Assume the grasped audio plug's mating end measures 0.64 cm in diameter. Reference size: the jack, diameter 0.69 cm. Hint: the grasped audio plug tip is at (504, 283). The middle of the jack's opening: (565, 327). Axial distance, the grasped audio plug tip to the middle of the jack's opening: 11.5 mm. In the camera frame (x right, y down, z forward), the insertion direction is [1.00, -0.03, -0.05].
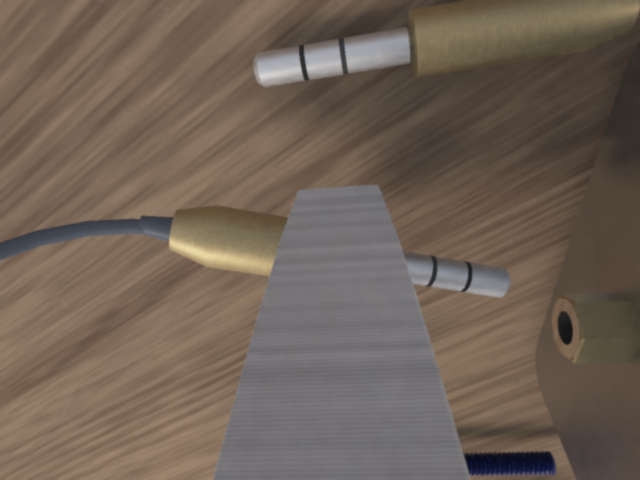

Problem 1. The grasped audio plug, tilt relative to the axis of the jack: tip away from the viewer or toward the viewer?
away
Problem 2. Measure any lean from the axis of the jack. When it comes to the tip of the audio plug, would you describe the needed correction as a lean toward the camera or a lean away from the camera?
Toward
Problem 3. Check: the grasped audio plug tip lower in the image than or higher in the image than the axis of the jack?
higher
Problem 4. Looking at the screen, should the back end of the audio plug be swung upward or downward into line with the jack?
downward
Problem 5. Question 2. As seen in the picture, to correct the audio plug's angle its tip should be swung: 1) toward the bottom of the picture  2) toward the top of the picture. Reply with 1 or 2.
2
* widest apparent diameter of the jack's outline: 34 px
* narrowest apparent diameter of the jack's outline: 15 px
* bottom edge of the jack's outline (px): (566, 345)
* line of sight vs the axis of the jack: 66°
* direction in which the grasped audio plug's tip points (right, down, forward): [0.97, 0.16, 0.16]
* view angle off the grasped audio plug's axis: 59°
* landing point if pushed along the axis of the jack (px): (561, 281)
